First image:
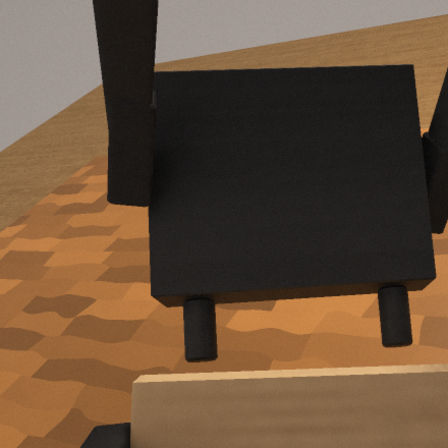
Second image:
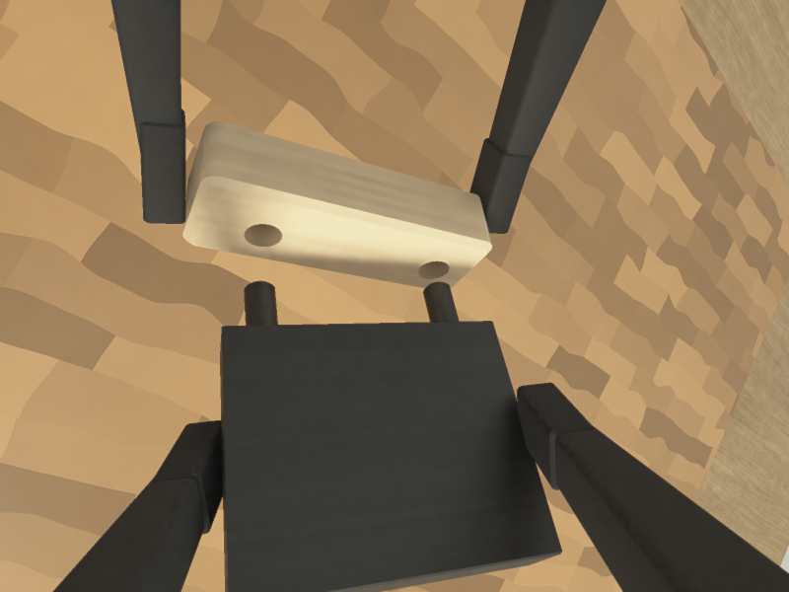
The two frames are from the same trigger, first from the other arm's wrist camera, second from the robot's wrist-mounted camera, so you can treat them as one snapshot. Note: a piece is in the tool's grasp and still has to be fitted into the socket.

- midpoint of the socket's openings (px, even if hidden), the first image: [304, 373]
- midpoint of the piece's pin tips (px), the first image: [301, 353]
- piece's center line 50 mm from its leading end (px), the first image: [286, 149]
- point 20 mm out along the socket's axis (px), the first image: [303, 283]
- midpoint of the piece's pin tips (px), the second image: [352, 288]
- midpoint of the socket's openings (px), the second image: [354, 254]
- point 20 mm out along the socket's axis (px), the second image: [361, 326]
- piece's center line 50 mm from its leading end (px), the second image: [385, 491]
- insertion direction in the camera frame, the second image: [-0.12, -0.85, 0.51]
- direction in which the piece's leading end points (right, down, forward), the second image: [-0.18, -0.84, 0.51]
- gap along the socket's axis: 5.0 mm
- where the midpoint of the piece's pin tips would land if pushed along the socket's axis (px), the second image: [350, 271]
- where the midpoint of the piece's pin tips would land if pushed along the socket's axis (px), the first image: [301, 375]
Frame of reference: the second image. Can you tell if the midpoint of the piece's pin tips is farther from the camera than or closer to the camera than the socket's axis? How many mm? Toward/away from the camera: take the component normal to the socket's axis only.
farther, 7.3 mm
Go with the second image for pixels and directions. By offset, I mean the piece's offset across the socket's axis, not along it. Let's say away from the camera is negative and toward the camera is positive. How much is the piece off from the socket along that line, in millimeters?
-7.3 mm
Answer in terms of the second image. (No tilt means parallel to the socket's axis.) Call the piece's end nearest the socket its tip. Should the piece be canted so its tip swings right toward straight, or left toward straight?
Right
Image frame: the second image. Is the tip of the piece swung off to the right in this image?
No.
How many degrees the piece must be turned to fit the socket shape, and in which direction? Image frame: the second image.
12° clockwise
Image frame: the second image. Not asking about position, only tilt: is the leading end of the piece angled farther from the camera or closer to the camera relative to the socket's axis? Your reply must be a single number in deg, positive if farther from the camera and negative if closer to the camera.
0
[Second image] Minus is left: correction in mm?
1.4 mm
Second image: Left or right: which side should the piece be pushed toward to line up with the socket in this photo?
right
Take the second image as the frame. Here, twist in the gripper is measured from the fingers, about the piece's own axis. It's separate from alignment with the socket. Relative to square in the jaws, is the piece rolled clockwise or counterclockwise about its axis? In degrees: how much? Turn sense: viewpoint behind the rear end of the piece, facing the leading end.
clockwise, 16°
